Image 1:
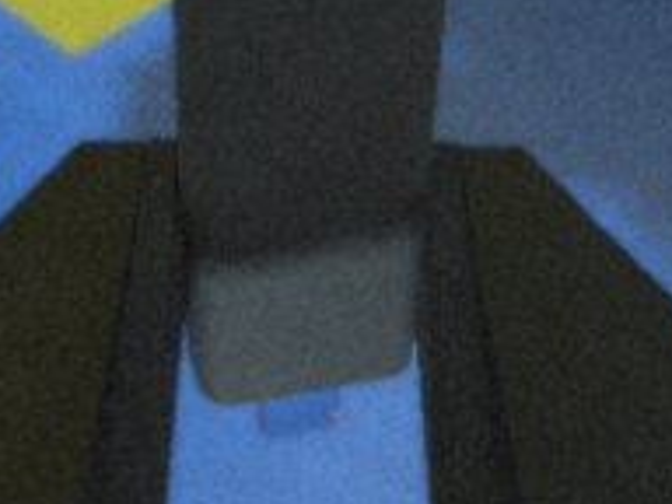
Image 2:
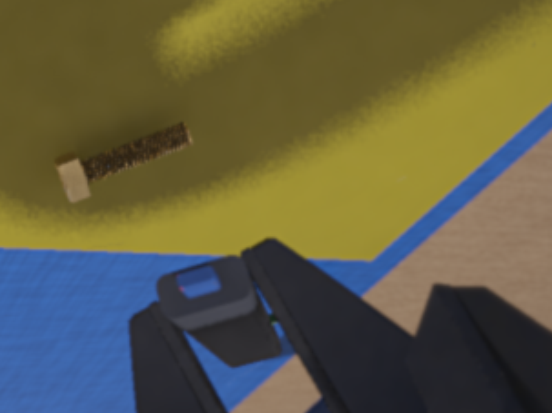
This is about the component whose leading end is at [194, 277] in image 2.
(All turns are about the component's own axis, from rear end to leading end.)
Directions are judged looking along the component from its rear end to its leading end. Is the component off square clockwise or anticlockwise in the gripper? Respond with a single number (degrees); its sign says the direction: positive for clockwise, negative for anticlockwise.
-14.2

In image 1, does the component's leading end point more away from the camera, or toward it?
Away
